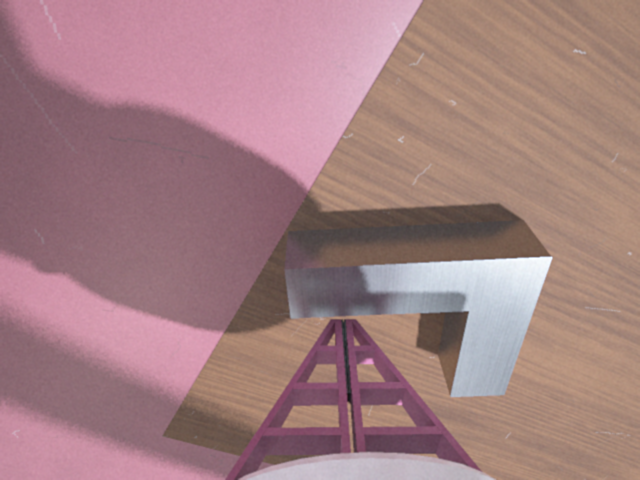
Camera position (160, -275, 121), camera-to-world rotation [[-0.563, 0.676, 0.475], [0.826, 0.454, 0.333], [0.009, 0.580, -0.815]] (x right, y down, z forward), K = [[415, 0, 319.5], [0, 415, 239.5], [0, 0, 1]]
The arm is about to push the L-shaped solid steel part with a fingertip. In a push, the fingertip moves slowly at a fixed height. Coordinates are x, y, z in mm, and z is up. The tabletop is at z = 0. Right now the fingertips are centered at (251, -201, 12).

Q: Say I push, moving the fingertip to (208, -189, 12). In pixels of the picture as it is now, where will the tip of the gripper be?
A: (446, 264)

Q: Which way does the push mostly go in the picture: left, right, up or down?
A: right

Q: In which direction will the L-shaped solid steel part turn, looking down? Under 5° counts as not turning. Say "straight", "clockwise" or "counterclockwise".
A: clockwise

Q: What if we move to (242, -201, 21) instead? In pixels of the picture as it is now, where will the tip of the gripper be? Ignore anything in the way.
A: (359, 328)
